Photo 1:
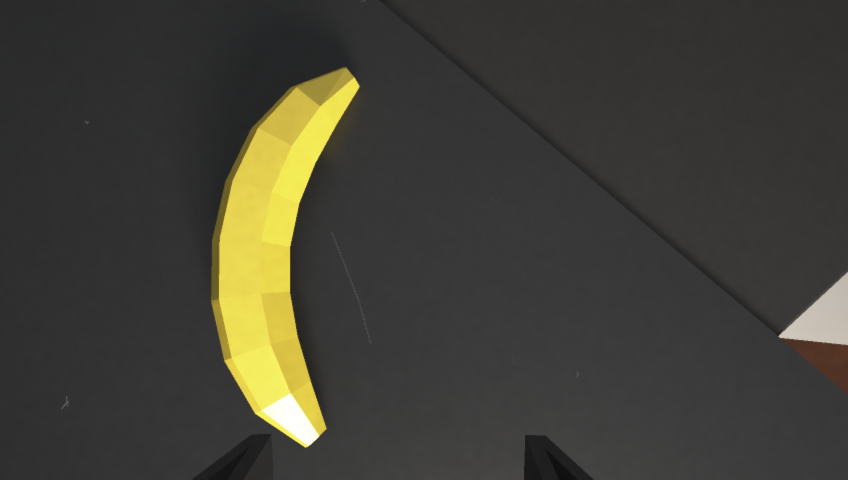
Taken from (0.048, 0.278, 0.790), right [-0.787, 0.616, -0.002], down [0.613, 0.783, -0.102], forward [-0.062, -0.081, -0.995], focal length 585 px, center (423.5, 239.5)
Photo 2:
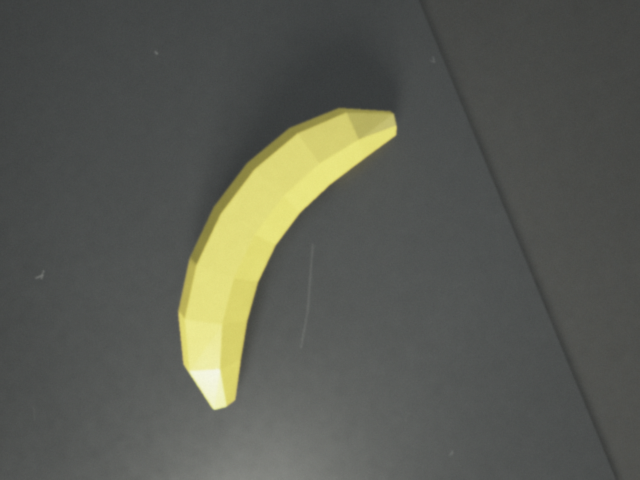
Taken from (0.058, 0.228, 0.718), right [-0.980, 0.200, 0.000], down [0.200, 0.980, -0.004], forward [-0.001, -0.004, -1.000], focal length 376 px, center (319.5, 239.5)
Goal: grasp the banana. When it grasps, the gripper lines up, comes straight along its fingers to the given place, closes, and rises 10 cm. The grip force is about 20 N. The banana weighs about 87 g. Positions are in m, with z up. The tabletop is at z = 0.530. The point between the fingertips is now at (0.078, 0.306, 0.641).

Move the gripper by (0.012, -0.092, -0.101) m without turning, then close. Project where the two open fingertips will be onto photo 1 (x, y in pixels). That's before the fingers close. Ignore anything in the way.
(183, 242) and (327, 242)

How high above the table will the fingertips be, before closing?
0.010 m

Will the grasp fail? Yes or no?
No
